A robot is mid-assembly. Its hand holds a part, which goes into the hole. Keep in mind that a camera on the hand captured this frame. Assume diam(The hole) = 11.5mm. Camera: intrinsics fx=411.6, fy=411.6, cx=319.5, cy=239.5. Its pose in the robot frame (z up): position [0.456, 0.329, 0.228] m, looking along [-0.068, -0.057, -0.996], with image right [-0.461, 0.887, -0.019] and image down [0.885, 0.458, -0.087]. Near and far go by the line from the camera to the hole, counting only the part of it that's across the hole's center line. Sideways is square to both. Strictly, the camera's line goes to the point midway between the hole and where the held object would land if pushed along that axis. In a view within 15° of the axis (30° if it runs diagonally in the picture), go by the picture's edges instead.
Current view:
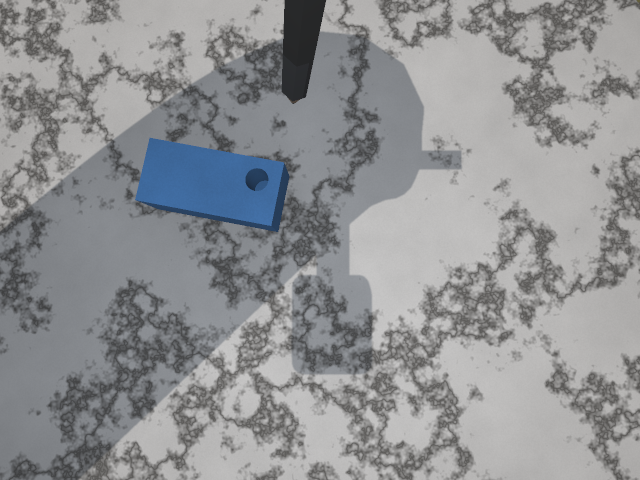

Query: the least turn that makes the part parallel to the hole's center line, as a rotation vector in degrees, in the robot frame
[9, -1, 0]

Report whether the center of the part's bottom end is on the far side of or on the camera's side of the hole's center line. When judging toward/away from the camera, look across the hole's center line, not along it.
Far side

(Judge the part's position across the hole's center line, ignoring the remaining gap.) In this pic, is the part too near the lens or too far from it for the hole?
Too far

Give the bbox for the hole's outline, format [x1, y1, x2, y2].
[245, 168, 268, 190]

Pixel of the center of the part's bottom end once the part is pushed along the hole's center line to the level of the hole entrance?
(299, 133)

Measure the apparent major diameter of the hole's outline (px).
23 px

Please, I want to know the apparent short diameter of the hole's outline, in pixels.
22 px

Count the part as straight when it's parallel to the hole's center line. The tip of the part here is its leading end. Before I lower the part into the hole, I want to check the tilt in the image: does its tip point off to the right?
No

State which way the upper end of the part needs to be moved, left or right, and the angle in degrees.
Left, 5 degrees

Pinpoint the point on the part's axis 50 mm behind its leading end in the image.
(300, 46)

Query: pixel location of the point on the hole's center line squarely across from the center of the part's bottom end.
(241, 158)

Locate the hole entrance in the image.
(256, 179)

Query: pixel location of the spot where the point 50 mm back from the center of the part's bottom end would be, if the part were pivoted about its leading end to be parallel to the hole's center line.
(278, 30)

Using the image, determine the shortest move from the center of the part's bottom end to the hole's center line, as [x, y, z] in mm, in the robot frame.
[30.4, -7.8, 0.0]

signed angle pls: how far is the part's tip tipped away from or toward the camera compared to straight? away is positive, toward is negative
+8°

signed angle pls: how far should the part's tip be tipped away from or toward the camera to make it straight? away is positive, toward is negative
-8°

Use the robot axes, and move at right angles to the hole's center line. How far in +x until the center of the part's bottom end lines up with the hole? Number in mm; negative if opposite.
+30.4

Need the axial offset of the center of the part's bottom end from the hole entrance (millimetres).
36.2 mm

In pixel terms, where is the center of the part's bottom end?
(293, 102)

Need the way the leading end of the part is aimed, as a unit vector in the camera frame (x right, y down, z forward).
[-0.10, 0.00, 0.99]
